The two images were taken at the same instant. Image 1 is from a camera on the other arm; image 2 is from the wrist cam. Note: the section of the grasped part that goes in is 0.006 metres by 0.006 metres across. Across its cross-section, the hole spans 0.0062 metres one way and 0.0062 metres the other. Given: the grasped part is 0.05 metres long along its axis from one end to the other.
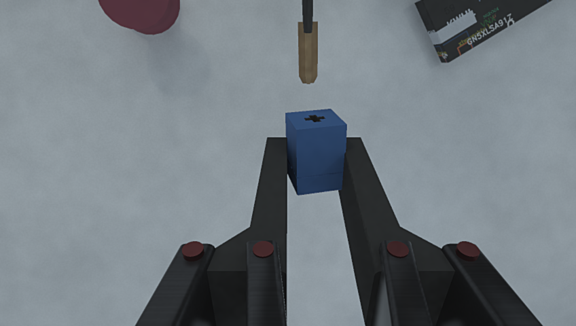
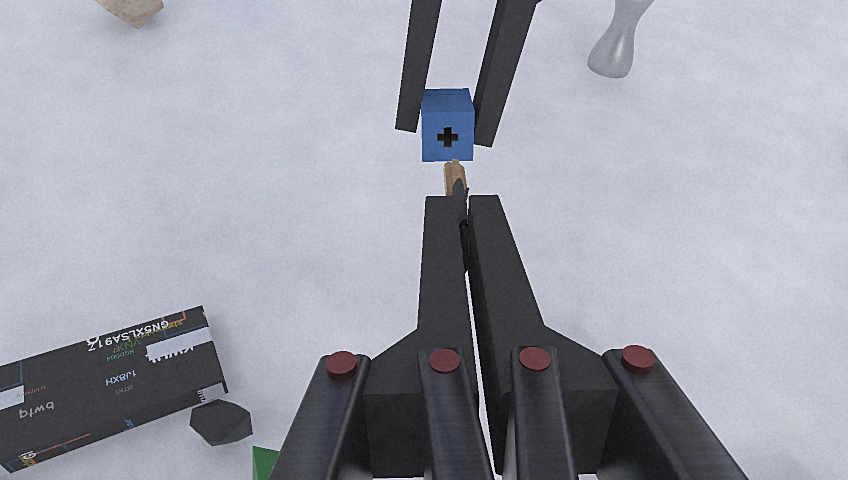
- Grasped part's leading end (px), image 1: (308,83)
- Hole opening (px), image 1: (314,118)
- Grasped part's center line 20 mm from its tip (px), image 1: (307,16)
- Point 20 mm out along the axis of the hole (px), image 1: (315,56)
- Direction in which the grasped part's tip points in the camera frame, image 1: [0.03, 0.91, 0.41]
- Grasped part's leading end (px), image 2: (453,164)
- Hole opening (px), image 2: (447,137)
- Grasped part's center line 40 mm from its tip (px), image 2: (462,241)
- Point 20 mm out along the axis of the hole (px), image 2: (451,164)
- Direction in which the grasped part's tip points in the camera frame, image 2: [-0.01, -0.58, 0.81]
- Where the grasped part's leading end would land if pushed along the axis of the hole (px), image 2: (451,149)
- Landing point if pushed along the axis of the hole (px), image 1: (308,114)

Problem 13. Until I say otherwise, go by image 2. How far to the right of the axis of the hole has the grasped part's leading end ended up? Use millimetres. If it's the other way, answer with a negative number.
0.6

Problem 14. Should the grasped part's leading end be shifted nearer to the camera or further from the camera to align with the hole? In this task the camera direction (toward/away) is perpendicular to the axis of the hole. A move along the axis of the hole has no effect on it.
Nearer

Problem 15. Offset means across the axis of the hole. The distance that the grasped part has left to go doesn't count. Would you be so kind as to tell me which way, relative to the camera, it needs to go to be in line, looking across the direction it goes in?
Toward the camera

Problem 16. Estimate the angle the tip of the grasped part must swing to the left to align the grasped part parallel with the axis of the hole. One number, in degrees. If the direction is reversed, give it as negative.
0

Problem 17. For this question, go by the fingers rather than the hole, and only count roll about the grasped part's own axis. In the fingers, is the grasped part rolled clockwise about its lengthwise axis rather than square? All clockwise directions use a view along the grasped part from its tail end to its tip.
Yes

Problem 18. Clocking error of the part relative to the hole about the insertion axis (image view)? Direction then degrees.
CW 12 deg

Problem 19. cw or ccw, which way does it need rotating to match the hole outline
ccw

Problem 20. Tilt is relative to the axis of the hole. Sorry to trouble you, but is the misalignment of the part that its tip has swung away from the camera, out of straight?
No

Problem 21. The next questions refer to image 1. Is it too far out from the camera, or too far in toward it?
Too far out from the camera, 3.7 mm.

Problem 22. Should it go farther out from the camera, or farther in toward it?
Farther in toward the camera, 3.7 mm.
